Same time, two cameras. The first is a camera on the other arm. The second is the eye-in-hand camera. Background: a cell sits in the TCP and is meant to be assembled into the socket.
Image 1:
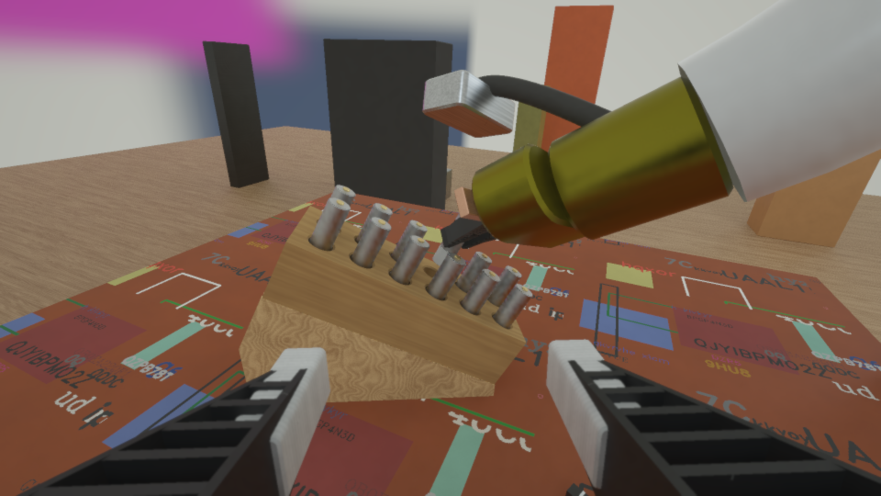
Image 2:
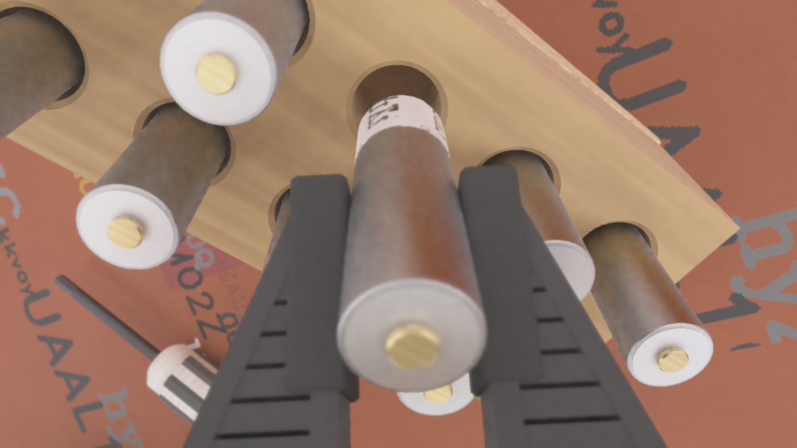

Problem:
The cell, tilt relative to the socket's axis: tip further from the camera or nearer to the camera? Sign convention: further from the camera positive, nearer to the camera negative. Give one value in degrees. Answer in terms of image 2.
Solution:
0

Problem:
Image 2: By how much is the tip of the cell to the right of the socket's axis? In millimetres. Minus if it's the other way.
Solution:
0.4

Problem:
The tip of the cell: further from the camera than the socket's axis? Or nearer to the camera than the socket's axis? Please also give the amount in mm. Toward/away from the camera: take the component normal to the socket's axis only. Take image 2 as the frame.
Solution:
0.6 mm further

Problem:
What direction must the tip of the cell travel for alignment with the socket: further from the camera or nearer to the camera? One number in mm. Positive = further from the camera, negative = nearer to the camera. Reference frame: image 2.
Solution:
-0.6
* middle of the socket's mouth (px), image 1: (433, 272)
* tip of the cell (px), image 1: (440, 262)
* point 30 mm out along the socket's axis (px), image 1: (452, 240)
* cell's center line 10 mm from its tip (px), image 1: (446, 252)
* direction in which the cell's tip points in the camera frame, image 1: [-0.48, 0.81, 0.33]
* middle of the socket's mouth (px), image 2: (396, 111)
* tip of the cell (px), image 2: (401, 136)
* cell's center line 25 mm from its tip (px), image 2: (405, 211)
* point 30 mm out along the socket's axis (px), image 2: (401, 190)
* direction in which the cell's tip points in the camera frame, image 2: [-0.02, -0.52, 0.86]
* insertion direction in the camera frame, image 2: [-0.02, -0.52, 0.85]
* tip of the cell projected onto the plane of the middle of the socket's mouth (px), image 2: (399, 114)
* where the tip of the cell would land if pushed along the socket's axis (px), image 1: (434, 273)
